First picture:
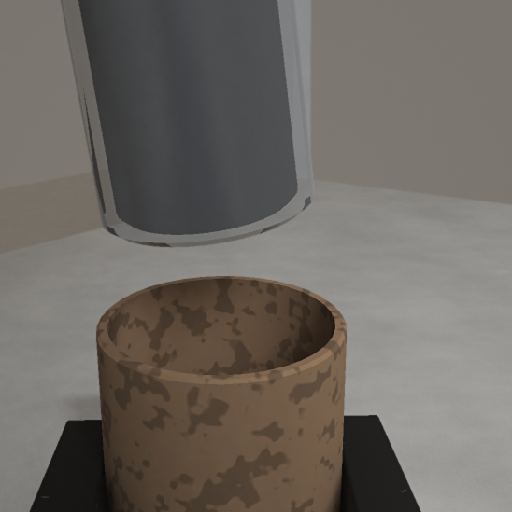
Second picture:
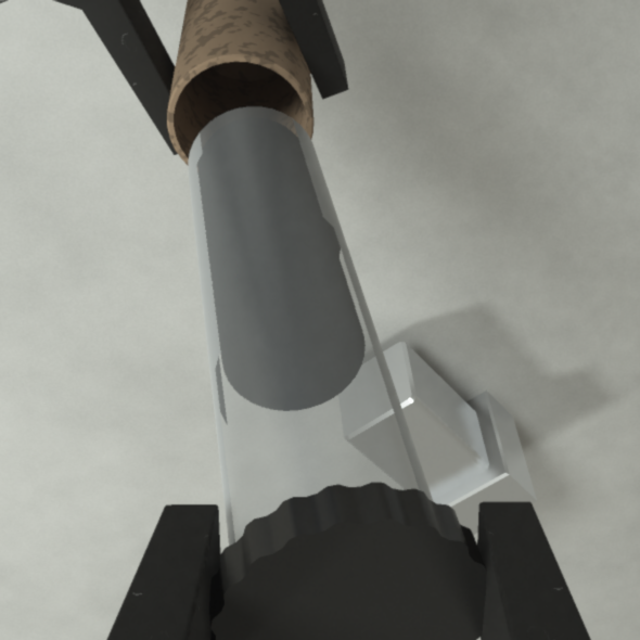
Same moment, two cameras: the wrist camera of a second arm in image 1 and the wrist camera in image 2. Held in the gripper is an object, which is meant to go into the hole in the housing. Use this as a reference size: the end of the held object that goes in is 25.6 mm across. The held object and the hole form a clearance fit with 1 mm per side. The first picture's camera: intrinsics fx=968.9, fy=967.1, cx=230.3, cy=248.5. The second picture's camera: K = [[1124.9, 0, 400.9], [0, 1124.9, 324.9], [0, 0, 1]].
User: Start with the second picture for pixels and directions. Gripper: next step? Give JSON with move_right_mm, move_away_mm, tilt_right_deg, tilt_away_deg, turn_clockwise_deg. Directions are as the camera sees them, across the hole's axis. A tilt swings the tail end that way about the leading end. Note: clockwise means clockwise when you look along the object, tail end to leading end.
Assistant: {"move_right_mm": -2.7, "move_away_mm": -2.5, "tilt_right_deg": -6, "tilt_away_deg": 3, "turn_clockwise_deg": 0}
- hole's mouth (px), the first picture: (221, 321)
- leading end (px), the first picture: (208, 212)
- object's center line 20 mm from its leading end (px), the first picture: (184, 44)
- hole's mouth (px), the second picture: (240, 124)
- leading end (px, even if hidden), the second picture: (252, 165)
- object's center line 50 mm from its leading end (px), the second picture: (281, 295)
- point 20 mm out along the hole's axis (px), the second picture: (238, 169)
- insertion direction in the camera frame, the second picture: [-0.09, -0.58, 0.81]
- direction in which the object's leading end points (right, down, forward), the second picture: [-0.20, -0.54, 0.82]
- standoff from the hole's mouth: 12.8 mm
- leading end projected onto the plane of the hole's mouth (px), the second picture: (253, 136)
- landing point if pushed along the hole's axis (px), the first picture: (210, 310)
